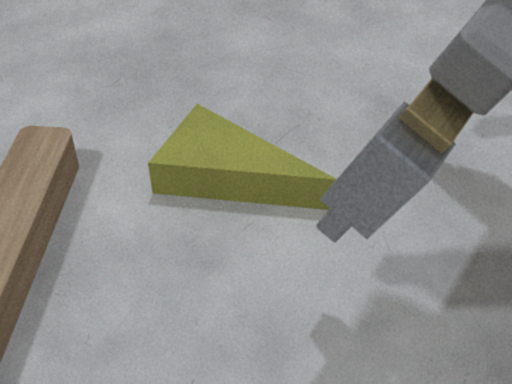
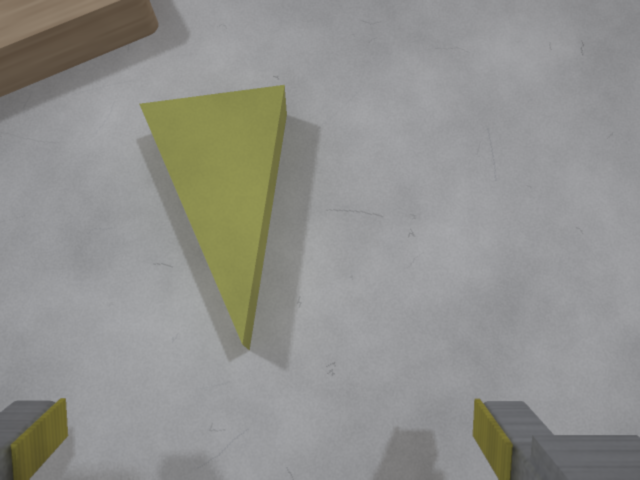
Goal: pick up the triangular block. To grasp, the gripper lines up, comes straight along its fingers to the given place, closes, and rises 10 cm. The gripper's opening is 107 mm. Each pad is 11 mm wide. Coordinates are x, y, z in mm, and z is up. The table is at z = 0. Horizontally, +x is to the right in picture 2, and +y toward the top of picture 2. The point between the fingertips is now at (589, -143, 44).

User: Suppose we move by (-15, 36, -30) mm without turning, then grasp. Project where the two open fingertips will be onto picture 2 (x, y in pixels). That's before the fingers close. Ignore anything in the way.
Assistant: (76, 301) and (395, 302)

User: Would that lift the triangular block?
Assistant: Yes.

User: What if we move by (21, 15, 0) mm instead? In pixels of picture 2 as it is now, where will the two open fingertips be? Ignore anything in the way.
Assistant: (154, 357) and (545, 358)

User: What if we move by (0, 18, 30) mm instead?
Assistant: (19, 334) and (505, 335)

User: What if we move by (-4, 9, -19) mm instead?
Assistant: (85, 383) and (439, 383)

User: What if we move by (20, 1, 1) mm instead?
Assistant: (145, 411) and (549, 411)

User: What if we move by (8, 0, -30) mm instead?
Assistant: (133, 414) and (469, 414)

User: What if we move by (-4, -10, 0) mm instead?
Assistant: (47, 459) and (462, 459)

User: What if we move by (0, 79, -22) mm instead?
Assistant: (127, 173) and (435, 176)
